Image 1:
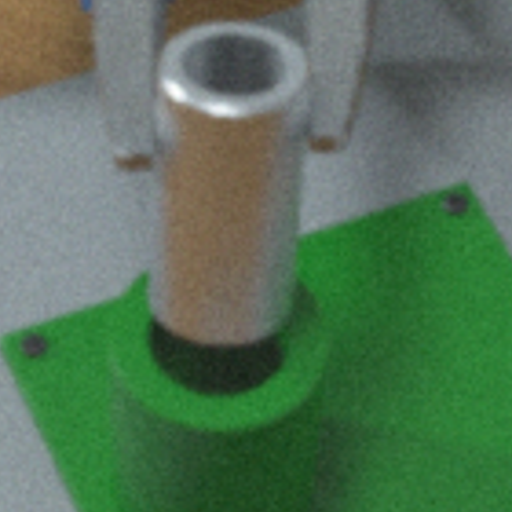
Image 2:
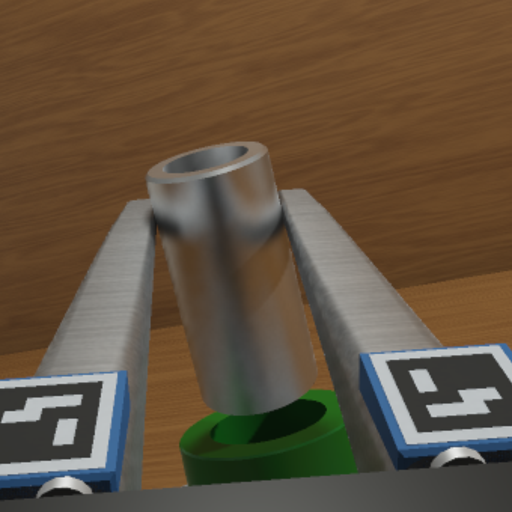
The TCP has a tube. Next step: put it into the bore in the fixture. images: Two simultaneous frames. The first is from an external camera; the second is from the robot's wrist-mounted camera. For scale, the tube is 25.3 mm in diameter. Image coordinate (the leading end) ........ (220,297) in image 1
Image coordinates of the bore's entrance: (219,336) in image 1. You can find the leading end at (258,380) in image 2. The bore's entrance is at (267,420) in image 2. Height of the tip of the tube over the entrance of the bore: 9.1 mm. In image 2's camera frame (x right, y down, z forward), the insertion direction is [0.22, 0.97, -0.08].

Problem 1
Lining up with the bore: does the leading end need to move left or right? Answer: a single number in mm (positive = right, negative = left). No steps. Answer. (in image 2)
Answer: 0.0

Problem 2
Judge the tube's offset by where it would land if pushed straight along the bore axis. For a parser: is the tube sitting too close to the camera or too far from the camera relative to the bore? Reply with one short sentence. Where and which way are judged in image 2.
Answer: It is too close to the camera.

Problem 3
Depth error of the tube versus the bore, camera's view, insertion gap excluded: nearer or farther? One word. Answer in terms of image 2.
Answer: nearer

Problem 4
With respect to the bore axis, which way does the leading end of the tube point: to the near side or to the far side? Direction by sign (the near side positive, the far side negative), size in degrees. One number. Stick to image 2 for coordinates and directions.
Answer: -15

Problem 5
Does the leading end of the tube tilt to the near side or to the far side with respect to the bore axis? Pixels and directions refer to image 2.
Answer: Far side
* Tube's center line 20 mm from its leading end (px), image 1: (226,206)
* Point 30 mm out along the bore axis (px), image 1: (225,236)
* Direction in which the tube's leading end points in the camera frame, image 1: [-0.06, 0.72, 0.69]
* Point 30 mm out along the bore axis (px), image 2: (236,282)
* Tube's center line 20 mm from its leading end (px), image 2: (237,293)
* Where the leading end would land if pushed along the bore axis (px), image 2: (268,423)
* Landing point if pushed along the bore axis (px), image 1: (218,326)
